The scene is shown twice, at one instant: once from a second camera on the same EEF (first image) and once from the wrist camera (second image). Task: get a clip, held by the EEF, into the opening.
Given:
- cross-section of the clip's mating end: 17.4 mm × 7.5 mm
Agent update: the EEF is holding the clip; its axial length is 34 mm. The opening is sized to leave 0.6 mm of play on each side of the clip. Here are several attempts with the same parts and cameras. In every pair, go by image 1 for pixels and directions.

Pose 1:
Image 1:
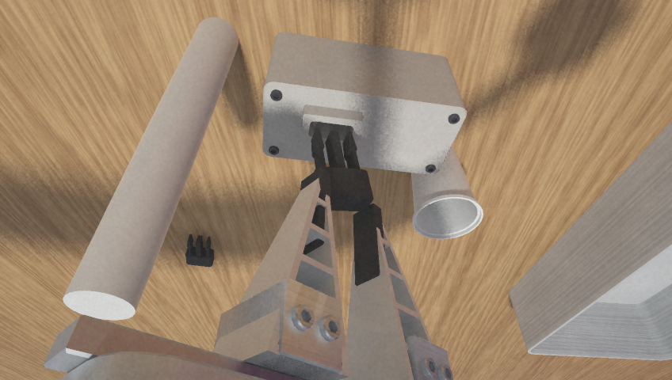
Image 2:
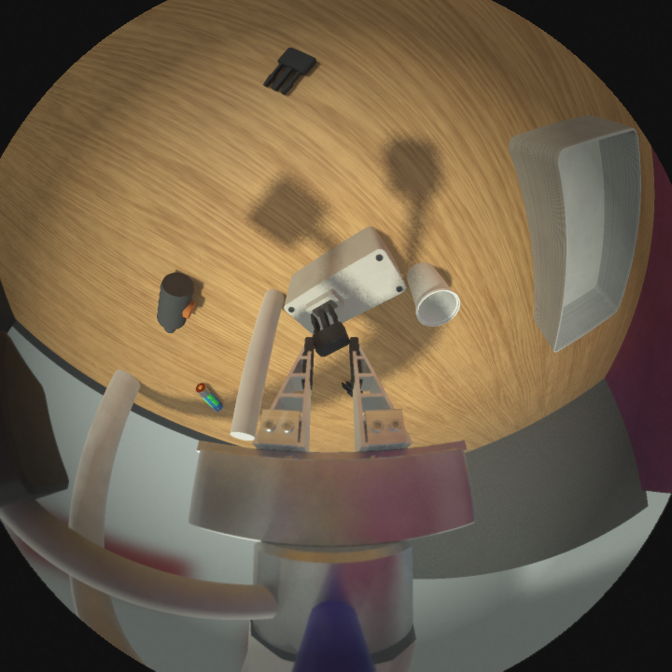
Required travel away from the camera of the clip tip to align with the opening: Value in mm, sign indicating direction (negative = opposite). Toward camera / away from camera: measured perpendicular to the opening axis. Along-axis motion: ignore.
2.6

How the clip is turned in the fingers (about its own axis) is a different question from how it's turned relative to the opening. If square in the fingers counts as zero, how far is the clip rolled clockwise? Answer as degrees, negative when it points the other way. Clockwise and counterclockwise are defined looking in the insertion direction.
-28

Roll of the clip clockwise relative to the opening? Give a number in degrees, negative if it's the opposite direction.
9

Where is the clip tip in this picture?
(331, 136)

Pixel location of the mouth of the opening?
(330, 131)

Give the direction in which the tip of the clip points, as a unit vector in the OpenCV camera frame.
[-0.16, -0.83, 0.54]

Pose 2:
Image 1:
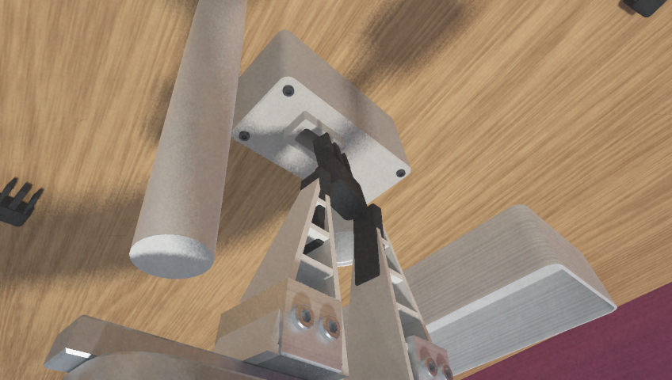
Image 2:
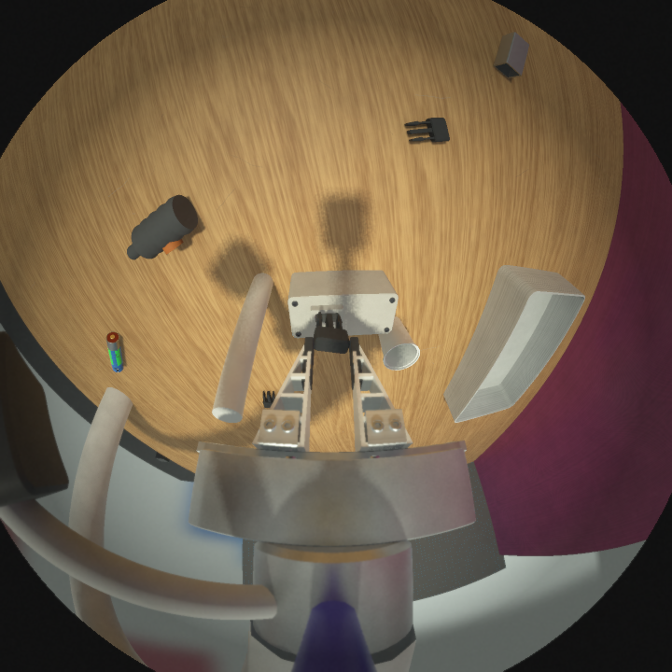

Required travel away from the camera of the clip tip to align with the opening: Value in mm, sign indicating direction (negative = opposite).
4.9

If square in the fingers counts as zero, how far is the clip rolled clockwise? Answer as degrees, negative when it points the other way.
13

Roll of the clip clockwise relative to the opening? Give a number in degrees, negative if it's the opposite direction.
13

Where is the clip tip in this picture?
(329, 148)

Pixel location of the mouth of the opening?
(315, 143)

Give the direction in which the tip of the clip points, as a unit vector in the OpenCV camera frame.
[-0.18, -0.67, 0.72]

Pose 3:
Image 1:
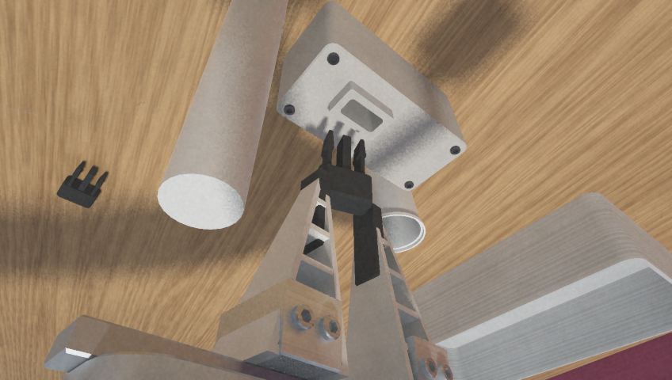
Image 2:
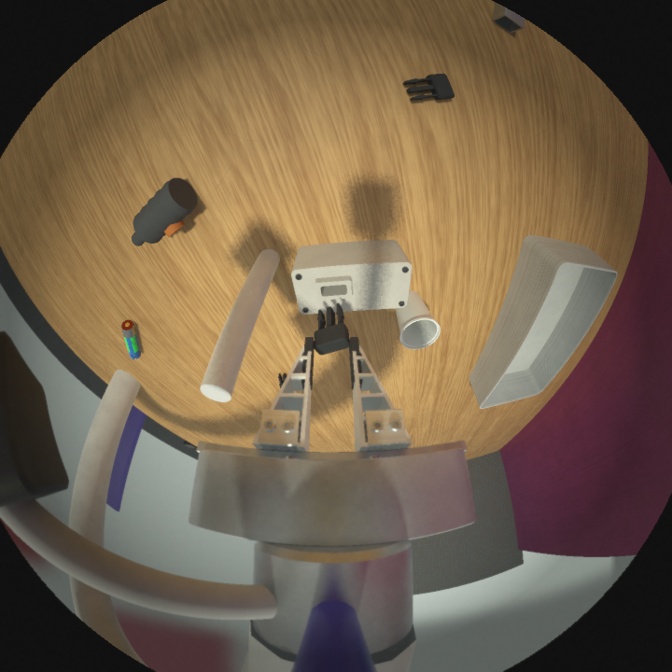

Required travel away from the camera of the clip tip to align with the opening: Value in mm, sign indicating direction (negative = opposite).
-4.0

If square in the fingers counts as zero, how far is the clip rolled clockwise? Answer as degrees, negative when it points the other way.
-24

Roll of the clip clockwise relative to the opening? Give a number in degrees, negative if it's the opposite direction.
-19

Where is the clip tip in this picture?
(343, 140)

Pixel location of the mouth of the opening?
(362, 116)

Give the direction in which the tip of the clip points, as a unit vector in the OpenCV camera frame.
[0.02, -0.77, 0.63]

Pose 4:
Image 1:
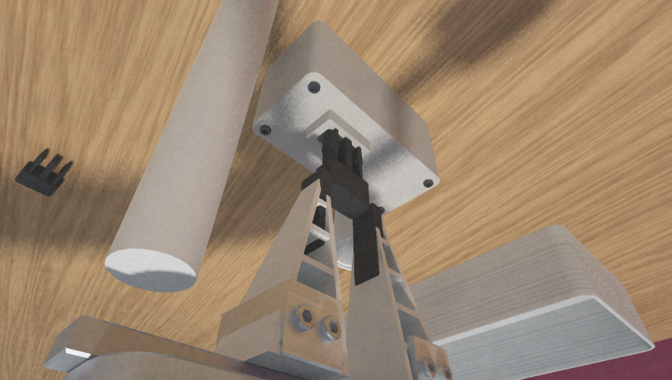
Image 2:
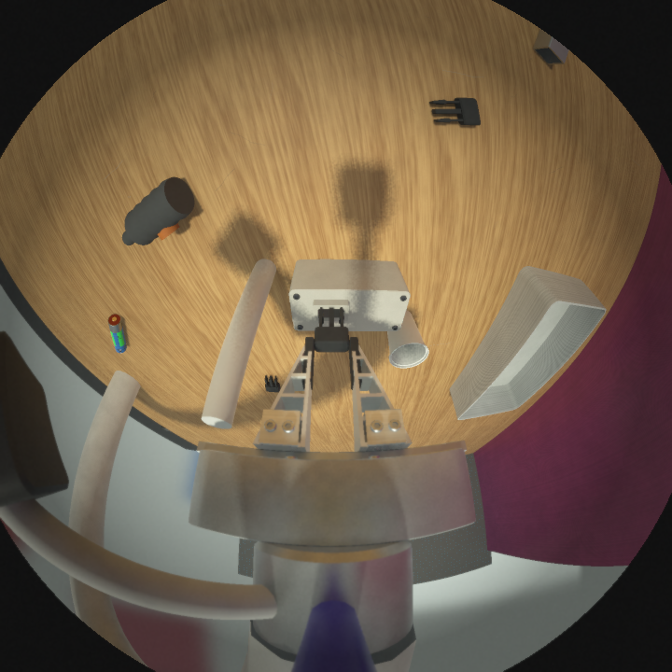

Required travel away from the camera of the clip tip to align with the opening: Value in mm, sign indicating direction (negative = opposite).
1.5

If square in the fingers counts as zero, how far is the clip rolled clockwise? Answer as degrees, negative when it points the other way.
0

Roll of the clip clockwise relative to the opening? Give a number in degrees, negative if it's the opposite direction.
0

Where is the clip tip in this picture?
(342, 142)

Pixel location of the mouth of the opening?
(338, 145)

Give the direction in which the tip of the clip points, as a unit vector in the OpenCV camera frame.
[0.00, -0.75, 0.67]
